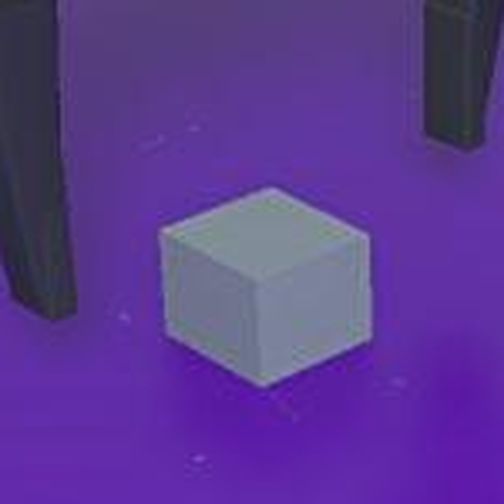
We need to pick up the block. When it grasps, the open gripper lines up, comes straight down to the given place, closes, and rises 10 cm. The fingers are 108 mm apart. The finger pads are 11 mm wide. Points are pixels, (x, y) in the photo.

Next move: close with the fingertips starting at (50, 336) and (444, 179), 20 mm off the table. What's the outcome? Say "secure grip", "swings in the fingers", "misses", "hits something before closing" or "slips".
secure grip
